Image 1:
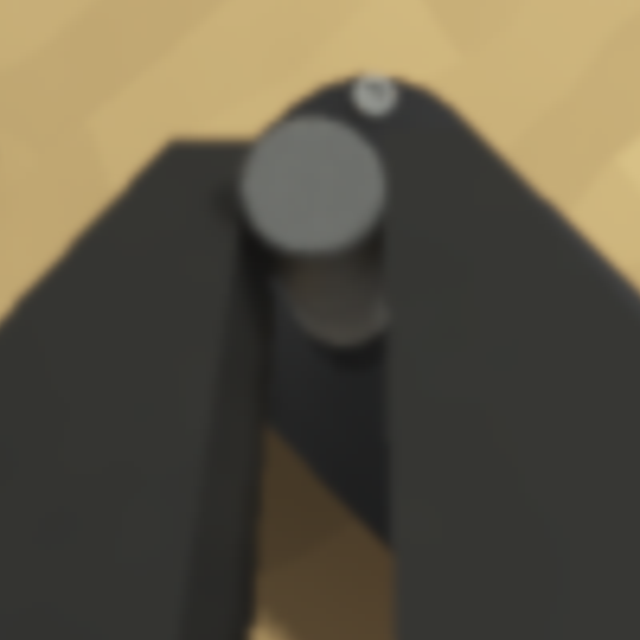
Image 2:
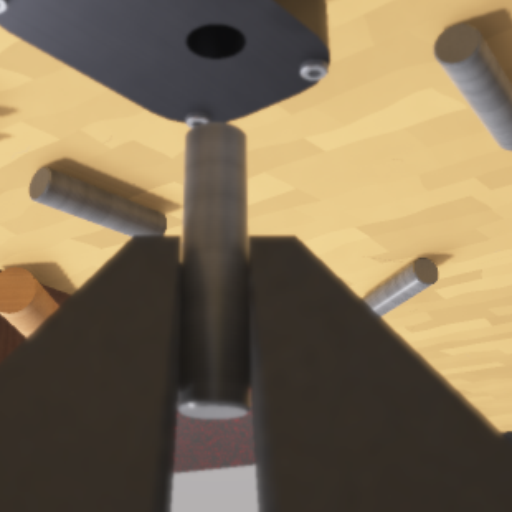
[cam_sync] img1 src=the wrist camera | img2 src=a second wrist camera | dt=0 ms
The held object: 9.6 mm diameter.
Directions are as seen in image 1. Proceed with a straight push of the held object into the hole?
Yes. It's lined up and straight, so slide it straight in.
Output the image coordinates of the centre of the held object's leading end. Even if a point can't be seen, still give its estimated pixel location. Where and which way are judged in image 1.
(343, 294)
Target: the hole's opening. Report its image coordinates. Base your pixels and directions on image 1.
(353, 323)
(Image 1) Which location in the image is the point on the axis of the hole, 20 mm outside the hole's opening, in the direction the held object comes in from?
(342, 291)
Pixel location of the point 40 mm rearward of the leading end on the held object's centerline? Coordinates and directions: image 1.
(311, 192)
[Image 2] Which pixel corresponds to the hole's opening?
(215, 42)
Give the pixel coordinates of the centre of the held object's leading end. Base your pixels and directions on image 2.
(215, 136)
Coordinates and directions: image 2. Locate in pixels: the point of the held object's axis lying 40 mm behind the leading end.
(214, 398)
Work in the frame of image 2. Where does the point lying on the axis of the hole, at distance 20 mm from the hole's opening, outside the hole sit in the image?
(215, 149)
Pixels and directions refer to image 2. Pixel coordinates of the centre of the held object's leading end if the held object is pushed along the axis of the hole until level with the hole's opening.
(216, 42)
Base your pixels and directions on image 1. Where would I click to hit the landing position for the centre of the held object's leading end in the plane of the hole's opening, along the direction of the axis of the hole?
(353, 322)
